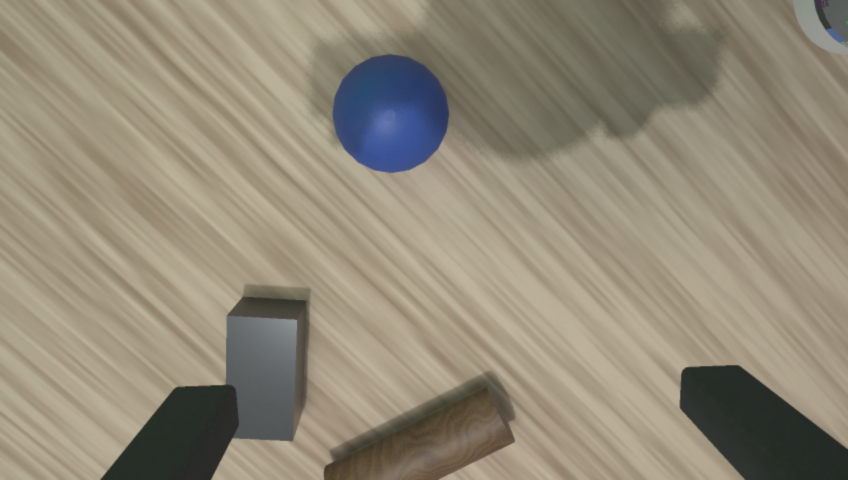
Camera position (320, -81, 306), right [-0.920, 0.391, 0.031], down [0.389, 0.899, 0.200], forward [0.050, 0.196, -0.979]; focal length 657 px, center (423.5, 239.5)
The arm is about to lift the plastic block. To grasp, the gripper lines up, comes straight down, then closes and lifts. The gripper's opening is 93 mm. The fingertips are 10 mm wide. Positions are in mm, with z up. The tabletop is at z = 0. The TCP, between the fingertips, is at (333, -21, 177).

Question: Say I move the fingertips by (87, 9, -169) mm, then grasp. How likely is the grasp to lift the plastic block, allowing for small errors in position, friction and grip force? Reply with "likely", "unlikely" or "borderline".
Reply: likely

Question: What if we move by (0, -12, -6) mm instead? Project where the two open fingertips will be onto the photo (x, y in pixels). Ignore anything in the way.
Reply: (221, 347) and (650, 331)

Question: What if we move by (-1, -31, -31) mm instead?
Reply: (215, 240) and (591, 227)
